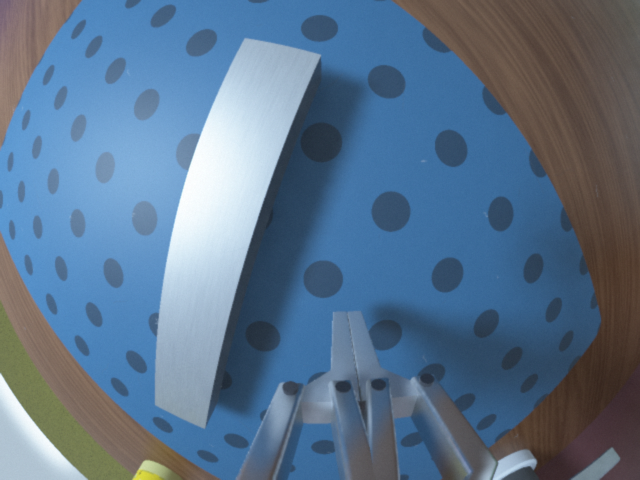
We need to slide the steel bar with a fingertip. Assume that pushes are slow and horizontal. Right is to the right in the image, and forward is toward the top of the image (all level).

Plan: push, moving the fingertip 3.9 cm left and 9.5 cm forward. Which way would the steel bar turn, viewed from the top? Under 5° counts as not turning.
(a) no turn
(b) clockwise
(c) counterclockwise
c
